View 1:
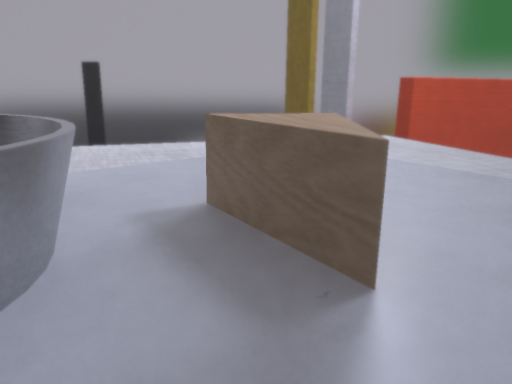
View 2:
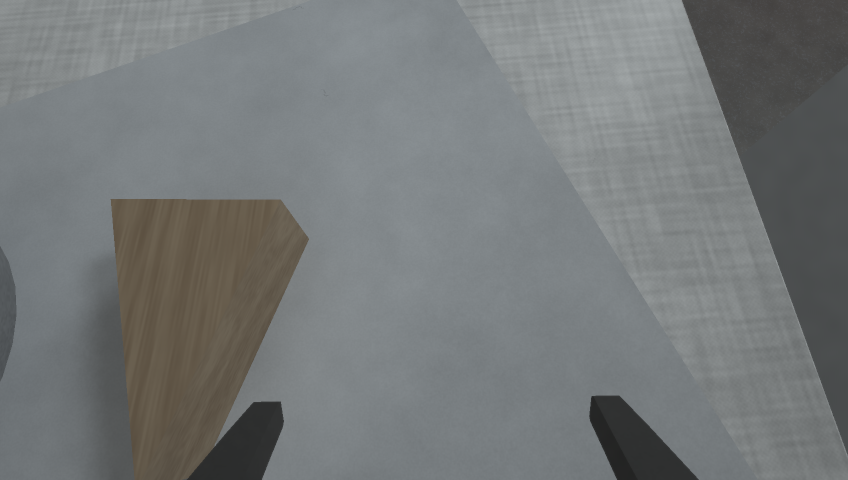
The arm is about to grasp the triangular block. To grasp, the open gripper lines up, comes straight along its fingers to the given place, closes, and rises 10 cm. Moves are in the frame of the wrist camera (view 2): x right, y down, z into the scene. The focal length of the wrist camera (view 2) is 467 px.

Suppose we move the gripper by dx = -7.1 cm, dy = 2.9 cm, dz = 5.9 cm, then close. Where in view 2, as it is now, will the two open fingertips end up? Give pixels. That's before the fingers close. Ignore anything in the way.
(124, 432) and (314, 429)

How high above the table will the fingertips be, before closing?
1.1 cm

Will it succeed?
Yes

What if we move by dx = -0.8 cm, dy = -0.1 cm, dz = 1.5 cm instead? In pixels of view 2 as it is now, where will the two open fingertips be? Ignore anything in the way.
(269, 382) and (535, 377)

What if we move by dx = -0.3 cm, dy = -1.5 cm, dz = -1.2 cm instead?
(248, 354) and (598, 347)

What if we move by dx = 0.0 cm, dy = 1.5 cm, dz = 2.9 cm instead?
(314, 428) and (551, 424)

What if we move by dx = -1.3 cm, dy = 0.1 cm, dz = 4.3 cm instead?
(282, 360) and (495, 356)

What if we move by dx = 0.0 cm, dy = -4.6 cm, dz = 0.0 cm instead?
(282, 190) and (590, 182)

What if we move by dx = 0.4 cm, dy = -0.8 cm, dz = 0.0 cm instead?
(299, 370) and (607, 365)
